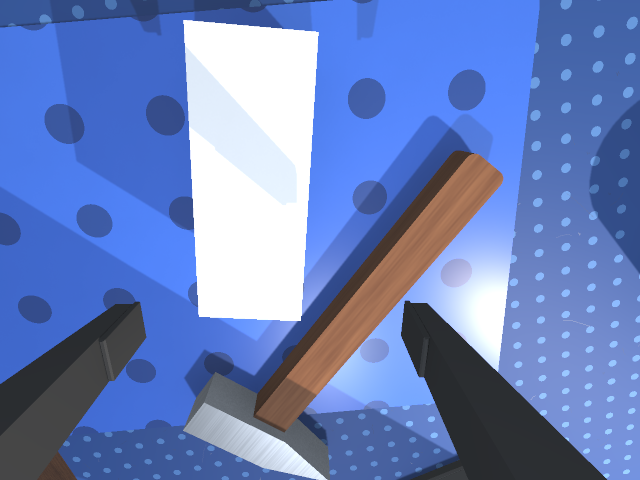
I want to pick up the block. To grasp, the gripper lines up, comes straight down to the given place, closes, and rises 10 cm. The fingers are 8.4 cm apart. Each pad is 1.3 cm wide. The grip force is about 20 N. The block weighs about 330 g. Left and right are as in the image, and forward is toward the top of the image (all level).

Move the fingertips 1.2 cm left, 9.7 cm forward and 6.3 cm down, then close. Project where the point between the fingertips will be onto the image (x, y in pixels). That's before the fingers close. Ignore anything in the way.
(249, 26)

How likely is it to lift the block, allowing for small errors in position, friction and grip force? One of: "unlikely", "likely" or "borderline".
borderline
